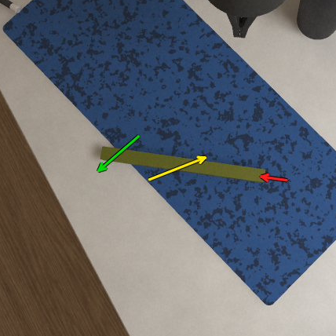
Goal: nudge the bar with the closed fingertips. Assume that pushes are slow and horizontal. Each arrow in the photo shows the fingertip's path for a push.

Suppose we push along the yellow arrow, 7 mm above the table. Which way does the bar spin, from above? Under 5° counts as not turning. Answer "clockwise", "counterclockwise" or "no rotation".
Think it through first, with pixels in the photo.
The push goes from (149, 179) to (204, 157).
In the photo, it goes mostly right.
The center of mass is at (183, 164).
The push's line passes through the center of mass.
Pushing right, through the center of mass, slides it with almost no turn.
Answer: no rotation
